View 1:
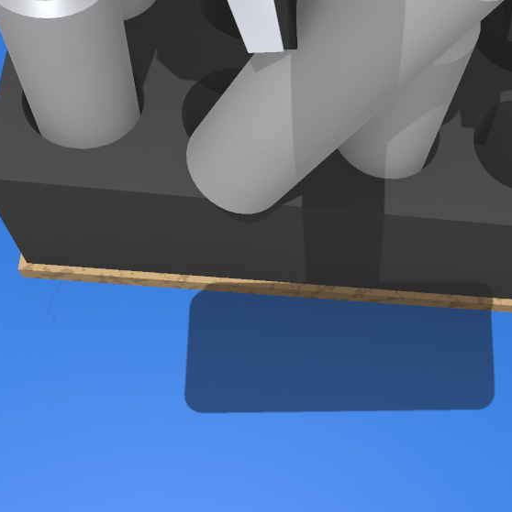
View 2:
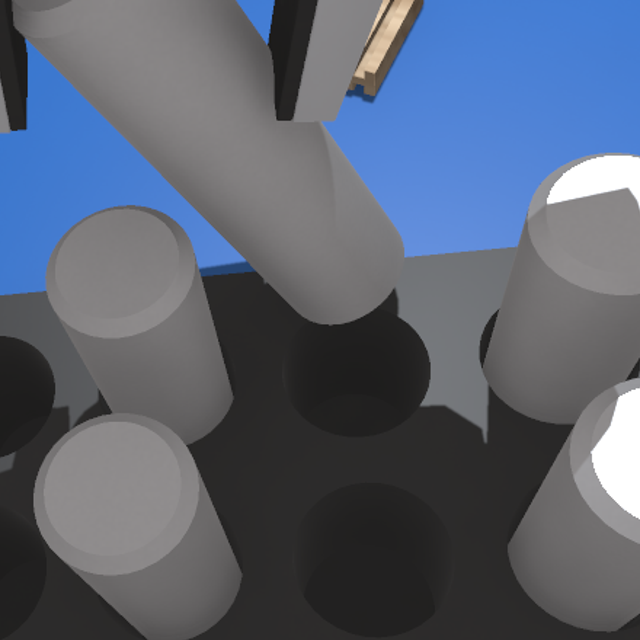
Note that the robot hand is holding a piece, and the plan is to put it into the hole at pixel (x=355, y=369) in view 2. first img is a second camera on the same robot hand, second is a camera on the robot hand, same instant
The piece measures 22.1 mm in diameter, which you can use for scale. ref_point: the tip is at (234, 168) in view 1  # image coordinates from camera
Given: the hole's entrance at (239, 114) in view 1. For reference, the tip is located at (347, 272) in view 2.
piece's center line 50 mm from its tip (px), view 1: (350, 44)
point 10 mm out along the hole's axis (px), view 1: (240, 89)
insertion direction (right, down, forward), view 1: [-0.18, 0.38, 0.91]
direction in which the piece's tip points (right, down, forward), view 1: [-0.53, 0.30, 0.79]
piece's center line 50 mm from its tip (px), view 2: (208, 107)
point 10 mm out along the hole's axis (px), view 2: (355, 343)
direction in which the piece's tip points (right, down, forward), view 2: [0.55, 0.36, 0.76]
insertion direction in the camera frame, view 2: [0.19, 0.40, 0.90]
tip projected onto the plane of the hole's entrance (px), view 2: (347, 286)
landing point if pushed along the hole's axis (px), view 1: (234, 179)

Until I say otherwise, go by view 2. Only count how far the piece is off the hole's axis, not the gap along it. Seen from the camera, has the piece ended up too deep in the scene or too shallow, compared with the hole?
Too deep

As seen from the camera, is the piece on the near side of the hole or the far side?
far

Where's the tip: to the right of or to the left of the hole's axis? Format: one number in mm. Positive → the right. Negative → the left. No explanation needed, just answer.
-1

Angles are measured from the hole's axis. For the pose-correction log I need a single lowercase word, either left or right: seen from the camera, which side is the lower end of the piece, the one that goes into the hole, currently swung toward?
right

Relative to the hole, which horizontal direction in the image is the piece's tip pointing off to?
Right
